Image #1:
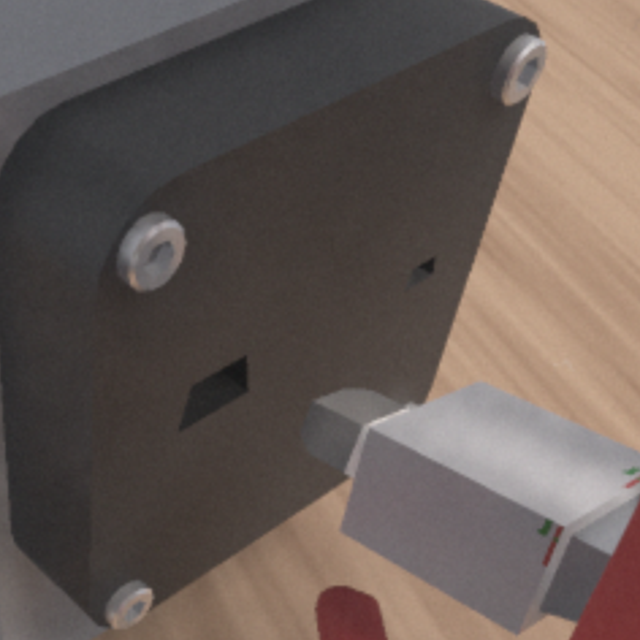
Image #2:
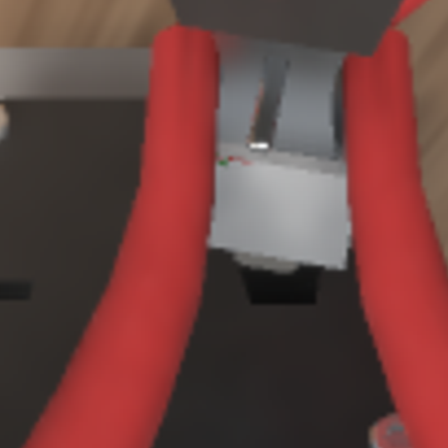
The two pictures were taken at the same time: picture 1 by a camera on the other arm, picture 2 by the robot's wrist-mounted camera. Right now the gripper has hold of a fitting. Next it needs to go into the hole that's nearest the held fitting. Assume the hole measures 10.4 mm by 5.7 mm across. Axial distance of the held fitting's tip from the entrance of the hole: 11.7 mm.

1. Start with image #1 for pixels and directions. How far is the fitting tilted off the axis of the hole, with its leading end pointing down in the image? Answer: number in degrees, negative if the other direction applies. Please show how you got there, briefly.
Leading end at x=324, y=410
20 mm back along its center line: x=502, y=501
If it were straight, that would be at x=489, y=529
The difference has a component of 30.0 px up in the image
At about 11.87 px/mm, that's 30.0 / 11.87 = 2.5 mm
Its back end leans asin(2.5 / 20) = 7° that way, so its leading end points down in the image
Answer: 7
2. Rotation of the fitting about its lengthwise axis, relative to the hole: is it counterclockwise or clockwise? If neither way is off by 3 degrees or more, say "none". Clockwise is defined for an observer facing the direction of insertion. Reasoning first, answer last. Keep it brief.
Across its leading end, its midline runs from x=320, y=425 to x=328, y=395
Matched to the hole, that would run from x=323, y=423 to x=325, y=396
So it's rolled about 14° clockwise
Answer: clockwise
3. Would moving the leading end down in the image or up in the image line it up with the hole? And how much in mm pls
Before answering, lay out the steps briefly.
Leading end at x=324, y=410, hole at x=216, y=391
Gap along the axis ≈ 11.7 mm
Pushed straight in, it lands at x=240, y=349
Its miss has a component of 48.0 px up in the image
Scale that way ≈ 10.0 px/mm
Offset = 48.0 / 10.0 = 4.8 mm
Answer: down, 4.8 mm
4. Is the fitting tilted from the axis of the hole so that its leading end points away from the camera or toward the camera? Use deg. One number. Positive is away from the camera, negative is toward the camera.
4
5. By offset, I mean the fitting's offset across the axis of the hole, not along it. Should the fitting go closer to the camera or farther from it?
Farther
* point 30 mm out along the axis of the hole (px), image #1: x=441, y=562
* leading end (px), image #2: x=267, y=256
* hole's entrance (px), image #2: x=281, y=284
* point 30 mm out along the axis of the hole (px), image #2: x=302, y=124
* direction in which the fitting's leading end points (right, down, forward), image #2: [-0.04, 0.59, 0.81]
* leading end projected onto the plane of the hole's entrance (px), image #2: x=261, y=313
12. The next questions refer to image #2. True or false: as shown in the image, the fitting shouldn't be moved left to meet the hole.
True
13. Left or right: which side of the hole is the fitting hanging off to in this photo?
left
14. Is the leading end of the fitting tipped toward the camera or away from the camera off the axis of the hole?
away
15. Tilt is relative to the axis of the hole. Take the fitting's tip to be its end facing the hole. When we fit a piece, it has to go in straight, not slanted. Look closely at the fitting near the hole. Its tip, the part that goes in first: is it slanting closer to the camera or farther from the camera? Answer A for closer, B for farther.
B
